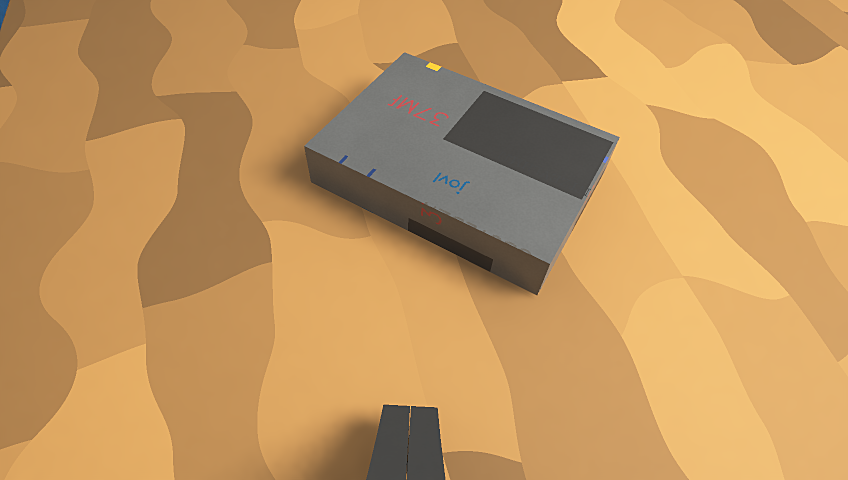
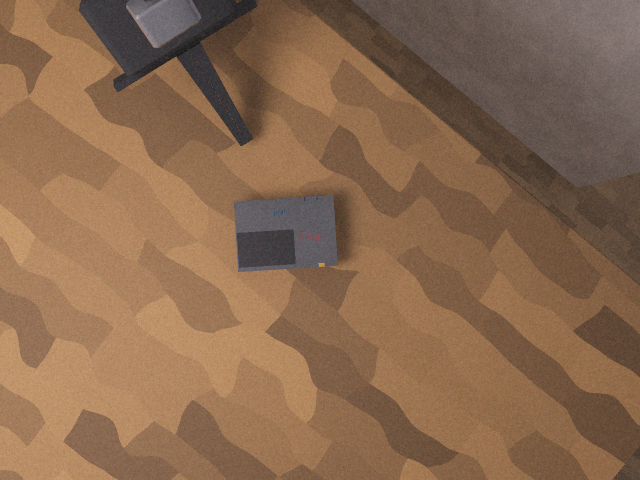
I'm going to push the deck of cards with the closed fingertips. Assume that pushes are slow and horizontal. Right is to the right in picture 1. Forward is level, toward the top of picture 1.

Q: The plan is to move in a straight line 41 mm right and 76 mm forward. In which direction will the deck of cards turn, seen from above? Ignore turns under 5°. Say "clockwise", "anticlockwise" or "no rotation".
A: anticlockwise

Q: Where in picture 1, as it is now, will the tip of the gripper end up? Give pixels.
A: (530, 208)

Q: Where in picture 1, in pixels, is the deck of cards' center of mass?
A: (463, 159)

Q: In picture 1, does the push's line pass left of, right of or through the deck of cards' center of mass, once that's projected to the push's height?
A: Right of it
